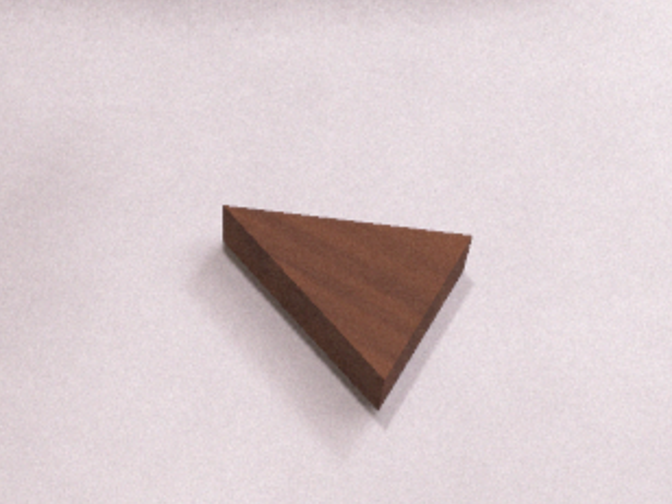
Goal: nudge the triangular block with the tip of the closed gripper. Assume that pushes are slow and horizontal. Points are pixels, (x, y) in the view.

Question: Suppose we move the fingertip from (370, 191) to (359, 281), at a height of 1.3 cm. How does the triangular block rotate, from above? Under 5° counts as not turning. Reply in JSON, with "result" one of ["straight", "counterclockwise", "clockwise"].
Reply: {"result": "straight"}
